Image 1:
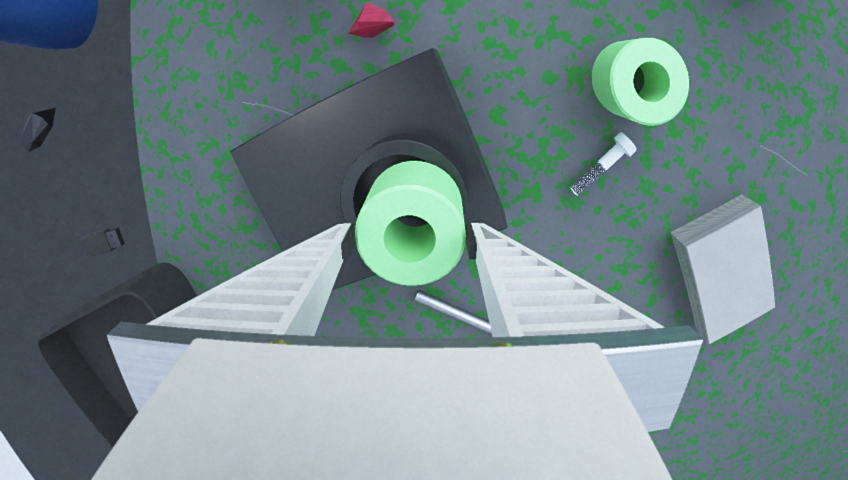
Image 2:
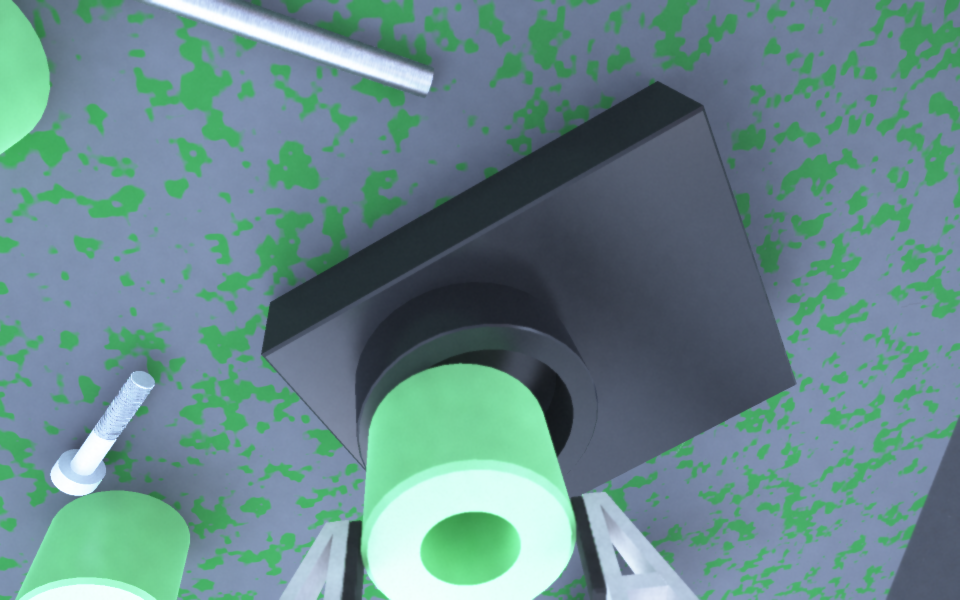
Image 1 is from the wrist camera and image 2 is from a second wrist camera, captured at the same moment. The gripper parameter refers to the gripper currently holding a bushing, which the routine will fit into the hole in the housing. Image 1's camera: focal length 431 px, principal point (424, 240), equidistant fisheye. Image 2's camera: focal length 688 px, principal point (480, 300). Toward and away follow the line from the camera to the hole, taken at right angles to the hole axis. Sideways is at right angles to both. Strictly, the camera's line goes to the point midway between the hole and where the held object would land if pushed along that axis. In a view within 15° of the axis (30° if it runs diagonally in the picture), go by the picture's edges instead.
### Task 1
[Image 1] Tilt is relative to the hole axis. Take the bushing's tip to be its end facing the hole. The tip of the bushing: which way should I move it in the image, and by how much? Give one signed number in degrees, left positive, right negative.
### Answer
-5°
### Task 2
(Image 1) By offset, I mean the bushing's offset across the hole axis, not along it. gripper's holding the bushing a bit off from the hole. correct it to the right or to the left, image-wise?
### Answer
to the left
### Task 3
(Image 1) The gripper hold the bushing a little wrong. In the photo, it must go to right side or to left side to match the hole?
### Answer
Left side
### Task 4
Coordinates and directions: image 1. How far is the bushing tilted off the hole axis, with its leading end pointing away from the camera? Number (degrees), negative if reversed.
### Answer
-1
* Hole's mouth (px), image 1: (402, 204)
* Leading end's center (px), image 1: (414, 206)
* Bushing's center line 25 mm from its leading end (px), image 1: (410, 233)
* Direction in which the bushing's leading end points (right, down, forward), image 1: [0.04, -0.43, 0.90]
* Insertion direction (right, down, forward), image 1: [0.11, -0.38, 0.92]
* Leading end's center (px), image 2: (458, 439)
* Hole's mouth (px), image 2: (481, 429)
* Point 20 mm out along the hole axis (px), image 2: (500, 500)
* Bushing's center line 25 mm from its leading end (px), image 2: (468, 530)
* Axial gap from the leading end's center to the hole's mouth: 1.8 mm
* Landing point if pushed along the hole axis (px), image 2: (456, 433)
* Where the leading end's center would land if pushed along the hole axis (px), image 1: (415, 205)
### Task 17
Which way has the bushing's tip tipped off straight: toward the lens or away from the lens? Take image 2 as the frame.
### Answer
Away from the lens, by 3°.
